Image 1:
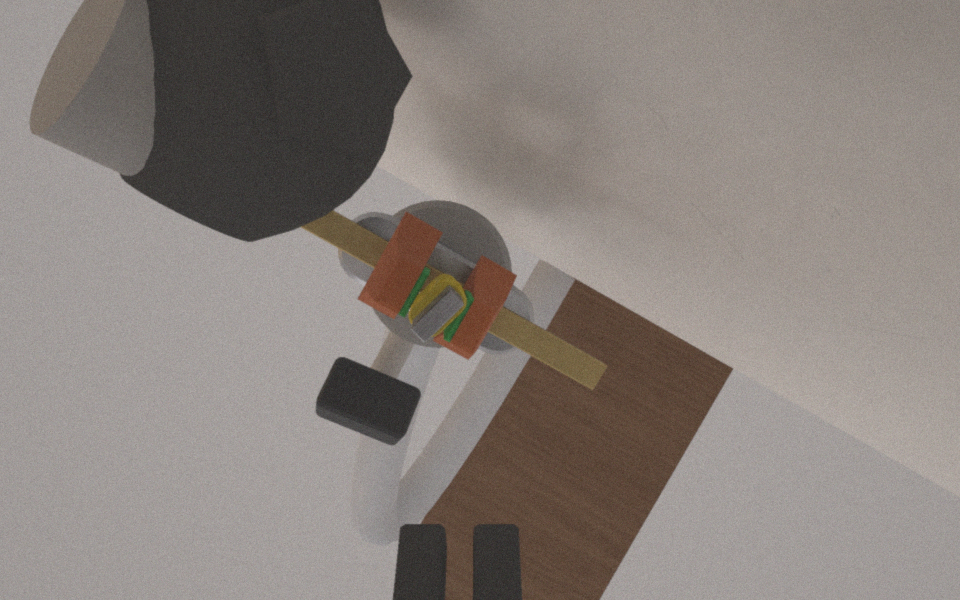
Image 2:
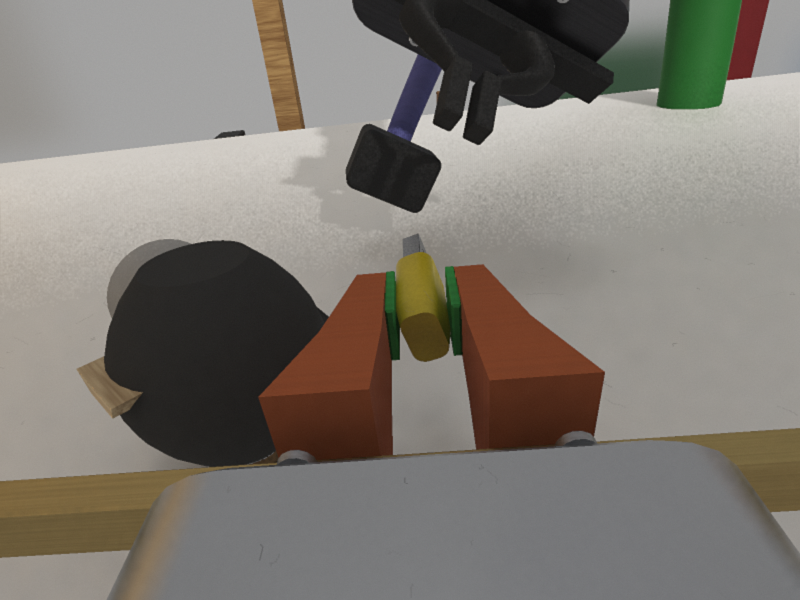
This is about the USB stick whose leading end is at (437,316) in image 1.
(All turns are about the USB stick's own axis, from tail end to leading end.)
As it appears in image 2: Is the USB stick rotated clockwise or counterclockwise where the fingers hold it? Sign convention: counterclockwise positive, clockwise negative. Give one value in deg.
16
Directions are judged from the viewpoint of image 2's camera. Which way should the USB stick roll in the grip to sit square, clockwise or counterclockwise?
clockwise
